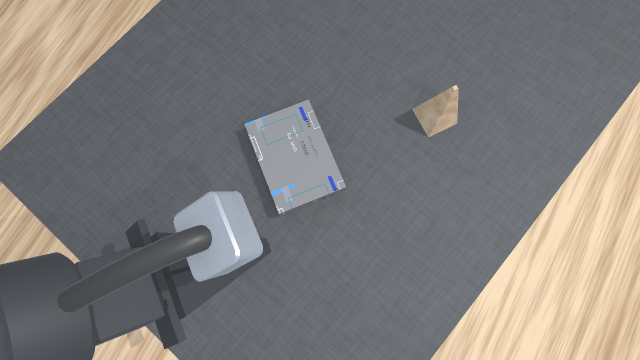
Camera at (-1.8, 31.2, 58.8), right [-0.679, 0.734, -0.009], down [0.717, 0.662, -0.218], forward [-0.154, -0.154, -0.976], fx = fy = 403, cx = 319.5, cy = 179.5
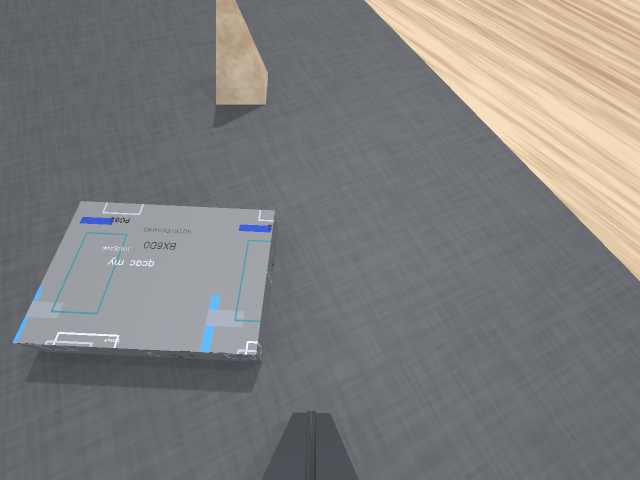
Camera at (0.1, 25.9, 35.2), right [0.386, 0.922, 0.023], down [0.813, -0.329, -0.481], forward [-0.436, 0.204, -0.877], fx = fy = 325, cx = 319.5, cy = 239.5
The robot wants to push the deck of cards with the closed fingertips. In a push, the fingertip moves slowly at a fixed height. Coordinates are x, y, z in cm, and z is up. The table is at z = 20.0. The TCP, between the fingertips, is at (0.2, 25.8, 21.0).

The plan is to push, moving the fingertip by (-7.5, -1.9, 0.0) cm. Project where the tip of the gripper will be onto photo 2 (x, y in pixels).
(213, 272)

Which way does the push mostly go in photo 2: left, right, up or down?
up

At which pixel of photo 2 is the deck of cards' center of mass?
(166, 277)

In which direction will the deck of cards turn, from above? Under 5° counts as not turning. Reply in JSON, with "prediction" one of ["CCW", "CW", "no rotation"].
{"prediction": "CCW"}

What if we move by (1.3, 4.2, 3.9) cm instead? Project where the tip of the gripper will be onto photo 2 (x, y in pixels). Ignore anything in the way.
(466, 409)
